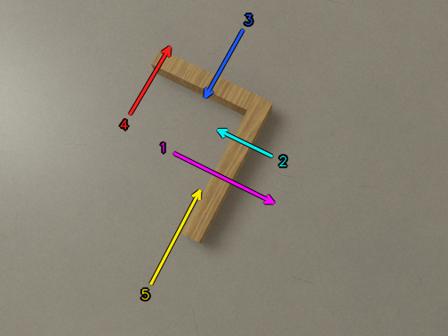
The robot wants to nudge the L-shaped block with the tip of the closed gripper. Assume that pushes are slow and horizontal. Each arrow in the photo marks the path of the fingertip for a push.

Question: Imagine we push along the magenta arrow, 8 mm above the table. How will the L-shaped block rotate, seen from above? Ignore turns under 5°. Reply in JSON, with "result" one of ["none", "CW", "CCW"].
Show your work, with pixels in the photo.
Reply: The push goes from (174, 153) to (273, 202).
In the photo, it goes mostly right.
The center of mass is at (218, 132).
The push's line passes below the center of mass.
Pushing right, below the center of mass, turns it counterclockwise.
Answer: {"result": "CCW"}
